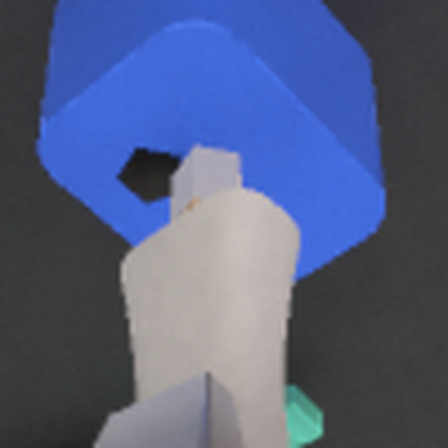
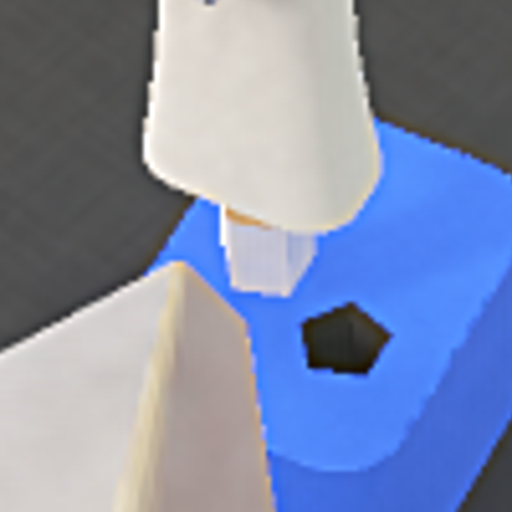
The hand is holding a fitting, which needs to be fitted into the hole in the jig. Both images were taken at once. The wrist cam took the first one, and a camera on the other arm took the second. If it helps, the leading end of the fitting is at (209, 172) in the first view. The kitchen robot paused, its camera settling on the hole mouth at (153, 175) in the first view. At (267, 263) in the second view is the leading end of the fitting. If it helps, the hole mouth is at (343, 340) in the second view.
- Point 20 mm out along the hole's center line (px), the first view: (147, 301)
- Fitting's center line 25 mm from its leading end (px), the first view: (209, 341)
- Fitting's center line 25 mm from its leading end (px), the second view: (257, 49)
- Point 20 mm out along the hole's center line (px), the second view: (341, 182)
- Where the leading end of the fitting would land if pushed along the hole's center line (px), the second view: (268, 300)
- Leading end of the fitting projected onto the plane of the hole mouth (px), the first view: (210, 144)

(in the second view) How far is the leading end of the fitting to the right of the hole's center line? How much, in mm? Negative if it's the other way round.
-6.3

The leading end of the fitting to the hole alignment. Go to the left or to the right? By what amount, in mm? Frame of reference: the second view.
Right, 6.3 mm

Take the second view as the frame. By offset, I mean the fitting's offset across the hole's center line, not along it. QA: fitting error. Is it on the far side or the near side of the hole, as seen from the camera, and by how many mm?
Far side, 4.5 mm

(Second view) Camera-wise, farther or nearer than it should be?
Farther

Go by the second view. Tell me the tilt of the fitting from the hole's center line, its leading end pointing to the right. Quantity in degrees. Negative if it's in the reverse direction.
0

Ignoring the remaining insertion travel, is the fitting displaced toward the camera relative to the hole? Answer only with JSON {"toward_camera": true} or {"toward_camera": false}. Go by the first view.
{"toward_camera": true}
